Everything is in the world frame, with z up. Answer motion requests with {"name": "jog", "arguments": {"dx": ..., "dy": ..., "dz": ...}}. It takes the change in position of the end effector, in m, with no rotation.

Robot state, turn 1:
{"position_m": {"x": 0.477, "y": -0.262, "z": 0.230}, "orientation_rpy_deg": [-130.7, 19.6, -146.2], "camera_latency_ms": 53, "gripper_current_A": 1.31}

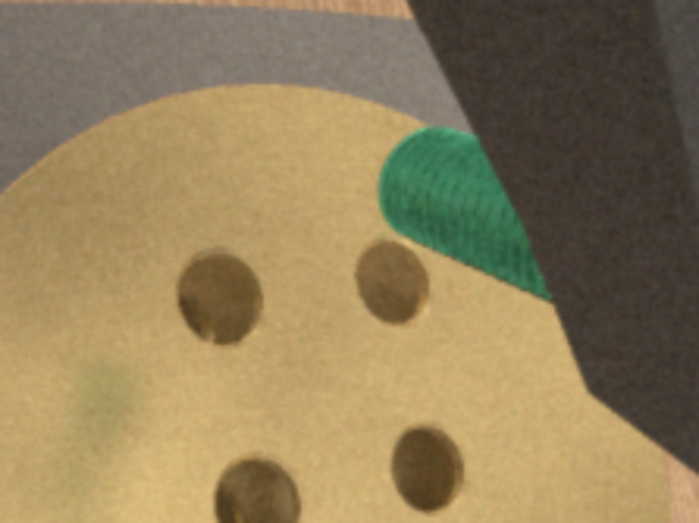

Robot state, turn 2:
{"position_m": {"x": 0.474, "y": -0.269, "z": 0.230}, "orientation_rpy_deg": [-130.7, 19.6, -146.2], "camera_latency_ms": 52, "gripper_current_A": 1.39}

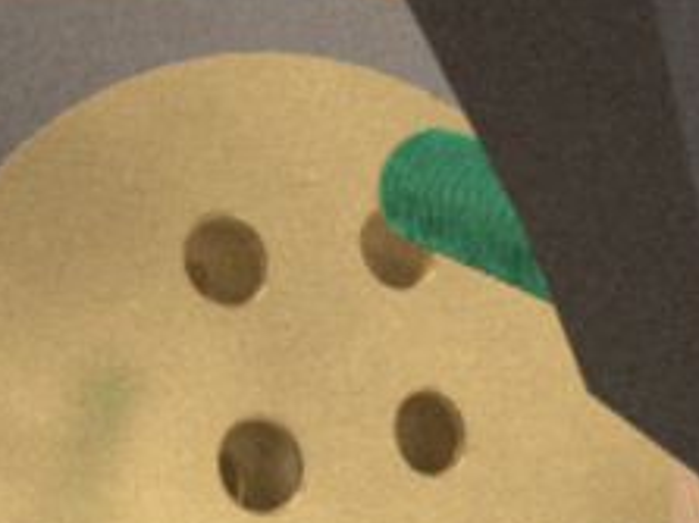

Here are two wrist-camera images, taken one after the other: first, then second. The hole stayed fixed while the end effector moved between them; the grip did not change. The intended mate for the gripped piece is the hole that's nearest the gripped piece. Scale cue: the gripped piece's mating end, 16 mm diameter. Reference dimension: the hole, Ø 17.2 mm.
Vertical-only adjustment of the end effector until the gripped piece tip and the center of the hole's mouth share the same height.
{"name": "jog", "arguments": {"dx": 0.000, "dy": 0.000, "dz": -0.070}}
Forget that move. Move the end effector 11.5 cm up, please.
{"name": "jog", "arguments": {"dx": 0.000, "dy": 0.000, "dz": 0.115}}
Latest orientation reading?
[-130.7, 19.6, -146.2]
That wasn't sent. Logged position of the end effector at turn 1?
{"x": 0.477, "y": -0.262, "z": 0.230}
